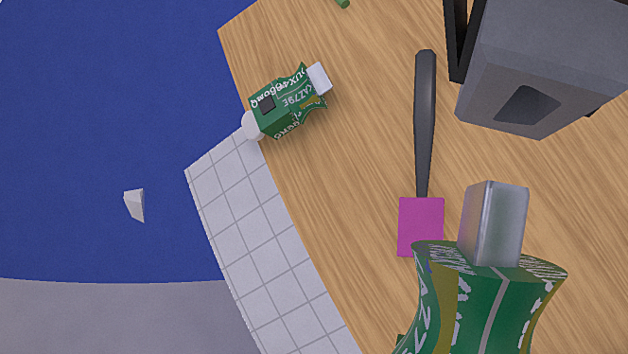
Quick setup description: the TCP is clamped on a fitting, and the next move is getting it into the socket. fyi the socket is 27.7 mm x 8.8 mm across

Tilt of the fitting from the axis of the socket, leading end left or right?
left
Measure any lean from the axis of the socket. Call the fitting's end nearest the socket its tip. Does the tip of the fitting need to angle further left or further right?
Further right
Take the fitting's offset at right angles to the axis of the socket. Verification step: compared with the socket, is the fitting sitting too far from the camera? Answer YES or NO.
NO
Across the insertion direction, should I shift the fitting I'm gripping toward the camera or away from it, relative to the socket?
I should shift it away from the camera.
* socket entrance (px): (525, 110)
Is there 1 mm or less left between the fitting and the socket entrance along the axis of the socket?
no
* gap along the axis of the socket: 16 mm
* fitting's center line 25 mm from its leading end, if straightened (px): (459, 322)
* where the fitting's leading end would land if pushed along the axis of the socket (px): (514, 99)
